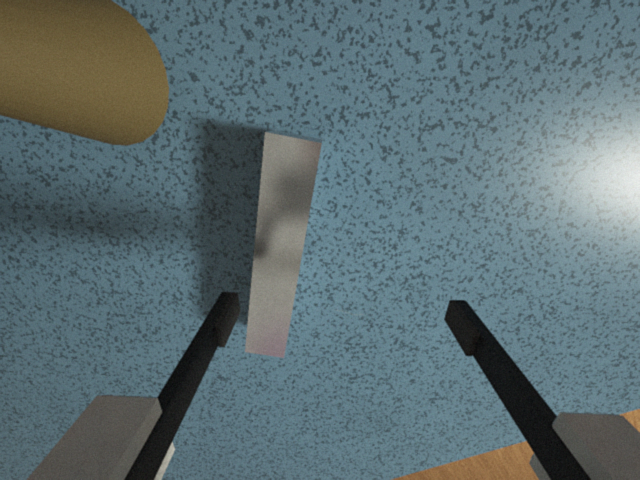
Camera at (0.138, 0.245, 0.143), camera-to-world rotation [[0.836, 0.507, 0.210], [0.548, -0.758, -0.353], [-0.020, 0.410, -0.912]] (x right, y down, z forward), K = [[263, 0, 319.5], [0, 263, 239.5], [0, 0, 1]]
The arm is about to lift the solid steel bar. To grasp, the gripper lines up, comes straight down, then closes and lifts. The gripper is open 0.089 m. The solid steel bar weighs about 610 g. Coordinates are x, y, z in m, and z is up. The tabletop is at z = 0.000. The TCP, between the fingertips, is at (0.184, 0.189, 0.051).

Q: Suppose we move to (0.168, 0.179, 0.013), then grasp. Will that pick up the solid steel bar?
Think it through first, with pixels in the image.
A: Open fingertips: (225, 258) and (383, 263)
Their height above the table: 0.013 m
Way in: clear.
The fingers overlap it by 0.013 m from their tips.
Width at the pads: 0.023 m
Once gripped, the pads press on it head-on.
Weight: about 610 g
Center of mass: (280, 255), 0.003 m horizontally from the middle of where it's gripped
The pads can hold that.
Answer: Yes
